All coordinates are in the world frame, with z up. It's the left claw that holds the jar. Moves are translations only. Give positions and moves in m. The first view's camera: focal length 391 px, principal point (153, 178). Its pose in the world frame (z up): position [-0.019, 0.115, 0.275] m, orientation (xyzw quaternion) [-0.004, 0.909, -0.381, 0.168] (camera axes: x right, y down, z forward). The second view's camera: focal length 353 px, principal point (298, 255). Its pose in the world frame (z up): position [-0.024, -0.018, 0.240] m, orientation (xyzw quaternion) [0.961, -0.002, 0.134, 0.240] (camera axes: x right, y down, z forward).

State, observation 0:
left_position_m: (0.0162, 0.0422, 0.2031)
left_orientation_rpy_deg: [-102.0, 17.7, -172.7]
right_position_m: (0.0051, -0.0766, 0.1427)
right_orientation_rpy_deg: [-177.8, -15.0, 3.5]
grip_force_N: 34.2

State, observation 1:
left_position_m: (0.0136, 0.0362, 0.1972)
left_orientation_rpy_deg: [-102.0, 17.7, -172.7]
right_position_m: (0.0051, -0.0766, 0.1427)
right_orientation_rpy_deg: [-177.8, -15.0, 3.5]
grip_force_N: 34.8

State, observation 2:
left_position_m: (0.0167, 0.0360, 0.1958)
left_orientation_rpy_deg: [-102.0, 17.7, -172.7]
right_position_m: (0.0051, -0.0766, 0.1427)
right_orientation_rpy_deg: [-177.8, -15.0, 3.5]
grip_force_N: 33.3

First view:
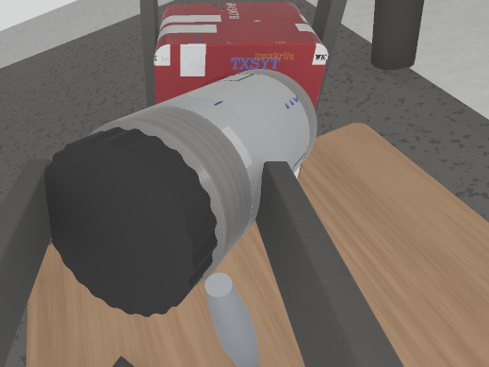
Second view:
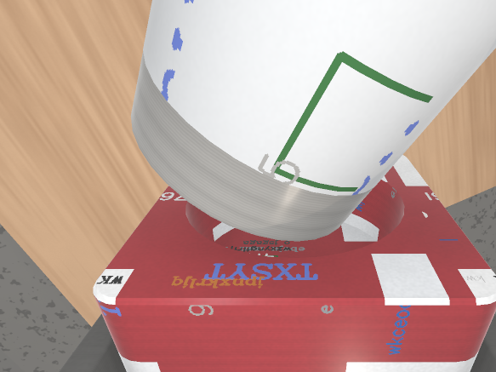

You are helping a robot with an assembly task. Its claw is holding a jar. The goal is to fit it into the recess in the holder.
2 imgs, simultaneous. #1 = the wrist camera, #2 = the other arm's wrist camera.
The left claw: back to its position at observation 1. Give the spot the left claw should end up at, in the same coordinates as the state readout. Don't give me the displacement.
(0.0136, 0.0362, 0.1972)
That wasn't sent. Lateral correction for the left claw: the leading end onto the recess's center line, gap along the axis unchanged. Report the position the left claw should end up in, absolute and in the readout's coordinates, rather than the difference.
(0.0288, 0.0378, 0.1881)
